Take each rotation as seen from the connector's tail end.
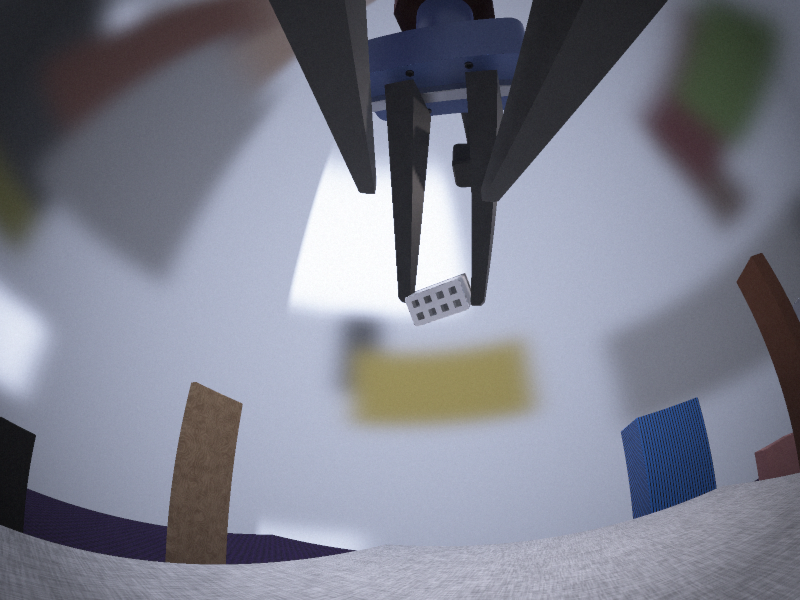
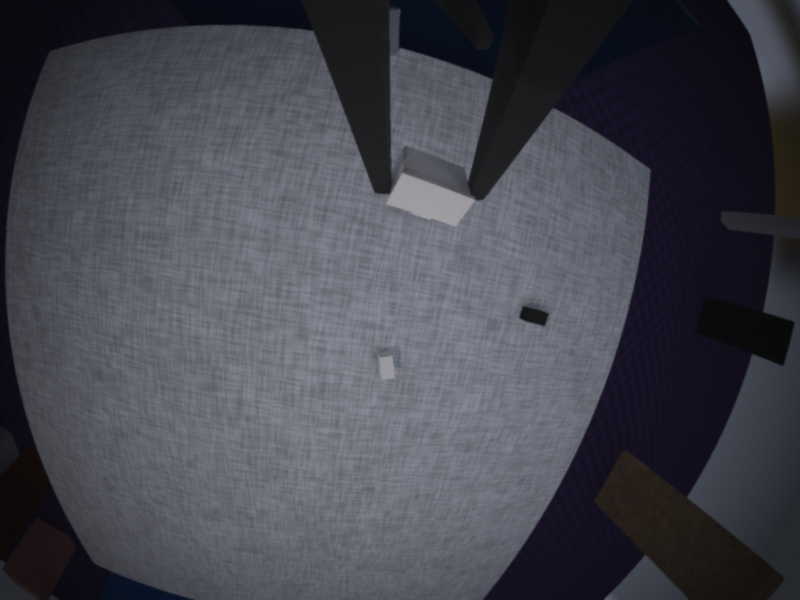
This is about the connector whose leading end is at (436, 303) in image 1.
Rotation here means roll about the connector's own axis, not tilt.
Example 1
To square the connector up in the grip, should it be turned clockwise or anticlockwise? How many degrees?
20.8° anticlockwise
